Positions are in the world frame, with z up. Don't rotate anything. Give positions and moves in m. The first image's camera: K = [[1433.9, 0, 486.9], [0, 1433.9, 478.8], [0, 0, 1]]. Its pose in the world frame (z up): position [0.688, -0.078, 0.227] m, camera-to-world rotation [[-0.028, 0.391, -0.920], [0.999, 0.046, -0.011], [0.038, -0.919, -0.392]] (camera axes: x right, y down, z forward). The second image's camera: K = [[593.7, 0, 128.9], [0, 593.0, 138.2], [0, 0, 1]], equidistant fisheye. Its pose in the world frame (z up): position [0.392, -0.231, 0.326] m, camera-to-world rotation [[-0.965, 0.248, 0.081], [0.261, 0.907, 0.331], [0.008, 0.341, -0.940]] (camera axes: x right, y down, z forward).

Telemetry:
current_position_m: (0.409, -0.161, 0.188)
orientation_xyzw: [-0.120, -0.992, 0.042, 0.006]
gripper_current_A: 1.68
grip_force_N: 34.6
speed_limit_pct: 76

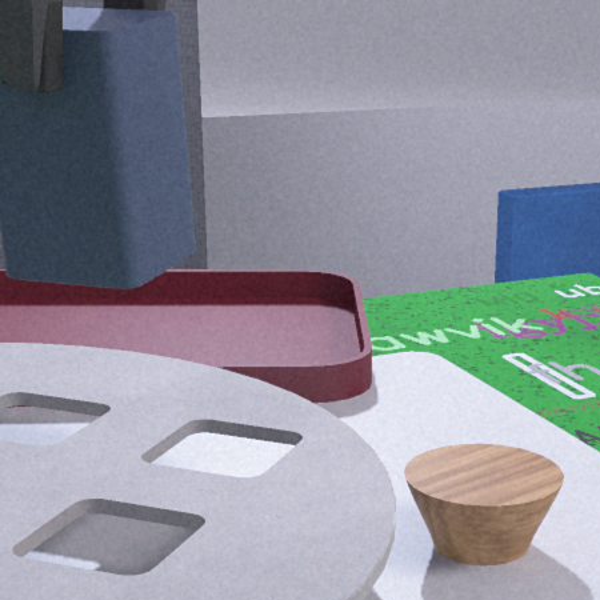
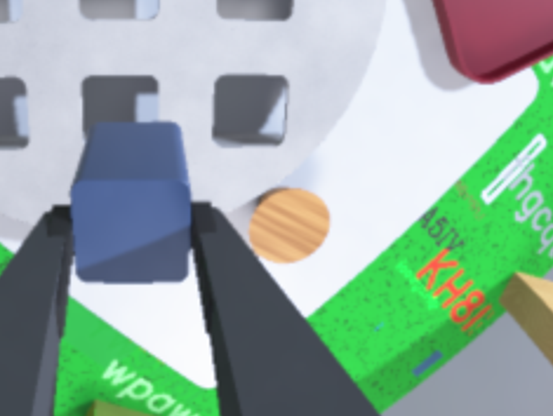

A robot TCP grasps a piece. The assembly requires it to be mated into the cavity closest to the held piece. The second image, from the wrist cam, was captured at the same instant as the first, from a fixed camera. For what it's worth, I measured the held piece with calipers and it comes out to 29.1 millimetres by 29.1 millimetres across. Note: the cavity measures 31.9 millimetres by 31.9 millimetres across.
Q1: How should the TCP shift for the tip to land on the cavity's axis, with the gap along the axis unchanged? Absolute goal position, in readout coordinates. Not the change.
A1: (0.414, -0.162, 0.188)
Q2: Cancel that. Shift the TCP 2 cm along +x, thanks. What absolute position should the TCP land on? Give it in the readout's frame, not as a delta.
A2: (0.429, -0.161, 0.188)
